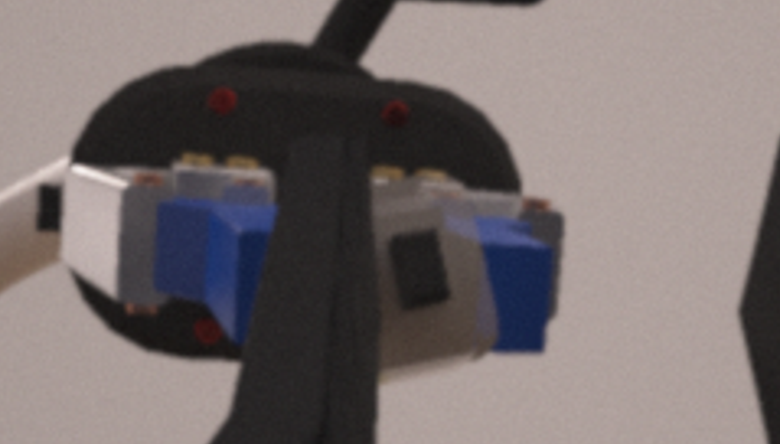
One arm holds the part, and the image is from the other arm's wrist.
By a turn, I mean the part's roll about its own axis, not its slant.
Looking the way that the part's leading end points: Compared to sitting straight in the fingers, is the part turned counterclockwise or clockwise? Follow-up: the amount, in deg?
12° clockwise

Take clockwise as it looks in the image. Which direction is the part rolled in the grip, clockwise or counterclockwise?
Counterclockwise
